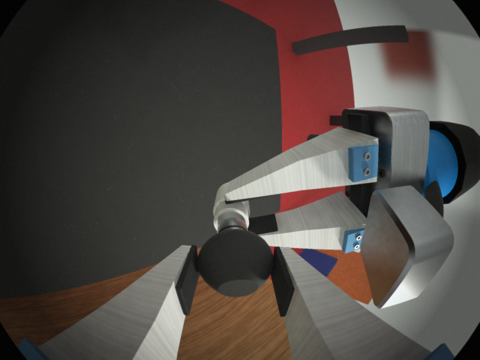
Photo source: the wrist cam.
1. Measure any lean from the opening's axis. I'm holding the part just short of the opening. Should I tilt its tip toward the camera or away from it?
Away from the camera.
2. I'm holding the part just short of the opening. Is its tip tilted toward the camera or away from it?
Toward the camera.
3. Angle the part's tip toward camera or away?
away
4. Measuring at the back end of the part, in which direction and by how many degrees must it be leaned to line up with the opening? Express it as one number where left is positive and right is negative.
+4.6°
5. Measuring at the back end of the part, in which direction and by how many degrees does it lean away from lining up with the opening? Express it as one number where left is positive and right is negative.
-4.6°
